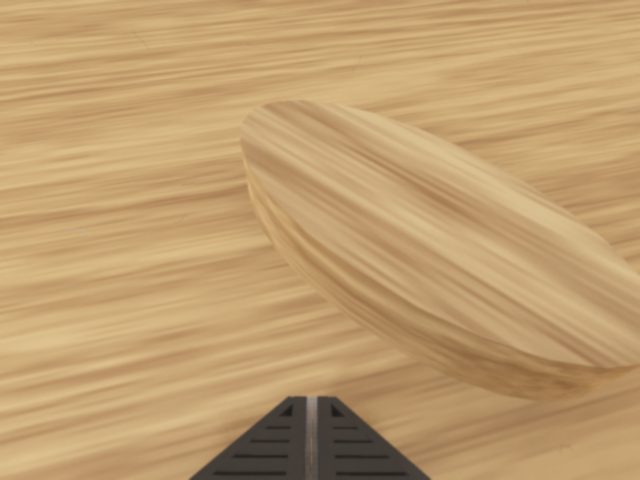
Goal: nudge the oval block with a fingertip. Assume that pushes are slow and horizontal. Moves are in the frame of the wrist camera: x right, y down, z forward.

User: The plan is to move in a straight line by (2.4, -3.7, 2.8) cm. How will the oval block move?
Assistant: It slides along with almost no turn.
